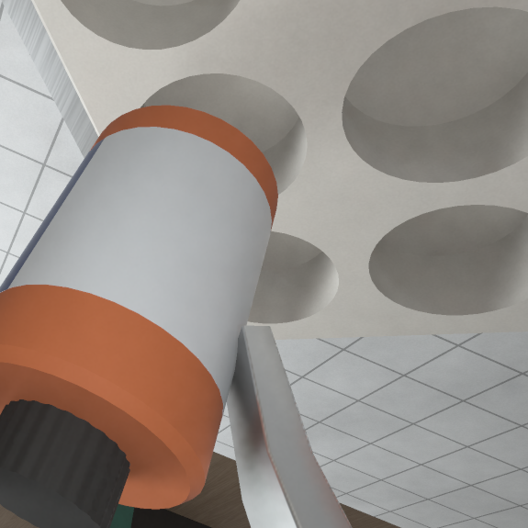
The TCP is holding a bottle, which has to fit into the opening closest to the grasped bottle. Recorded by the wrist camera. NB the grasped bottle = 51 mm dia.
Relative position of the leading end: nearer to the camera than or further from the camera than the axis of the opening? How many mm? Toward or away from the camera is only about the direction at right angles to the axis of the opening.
Nearer, 5.6 mm

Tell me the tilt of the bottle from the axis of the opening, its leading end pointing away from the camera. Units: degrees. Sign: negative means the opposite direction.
0

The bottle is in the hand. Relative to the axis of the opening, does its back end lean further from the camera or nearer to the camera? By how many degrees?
0°

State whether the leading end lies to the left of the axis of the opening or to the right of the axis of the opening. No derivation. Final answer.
Left

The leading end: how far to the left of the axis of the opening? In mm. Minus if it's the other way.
7.8
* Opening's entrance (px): [214, 149]
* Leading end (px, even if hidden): [181, 181]
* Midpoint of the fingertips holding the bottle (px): [96, 353]
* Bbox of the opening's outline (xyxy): [129, 74, 306, 211]
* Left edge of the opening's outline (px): [129, 137]
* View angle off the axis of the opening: 38°
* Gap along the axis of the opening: 23.0 mm
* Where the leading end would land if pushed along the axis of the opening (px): [191, 131]
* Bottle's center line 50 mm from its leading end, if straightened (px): [153, 337]
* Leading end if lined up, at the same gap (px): [207, 200]
